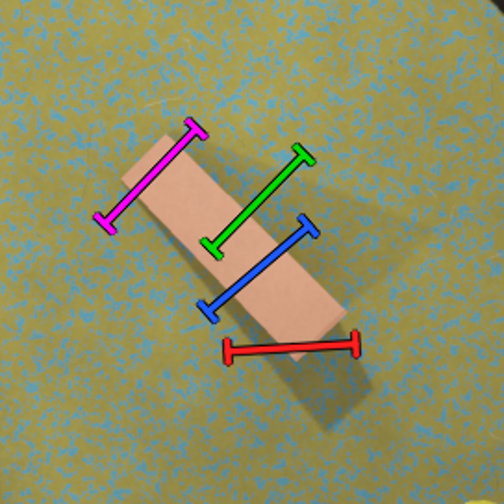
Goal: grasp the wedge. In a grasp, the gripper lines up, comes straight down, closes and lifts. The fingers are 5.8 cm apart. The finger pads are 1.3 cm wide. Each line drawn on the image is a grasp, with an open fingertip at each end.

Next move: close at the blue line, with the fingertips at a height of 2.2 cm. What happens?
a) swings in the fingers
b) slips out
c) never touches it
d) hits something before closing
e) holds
e
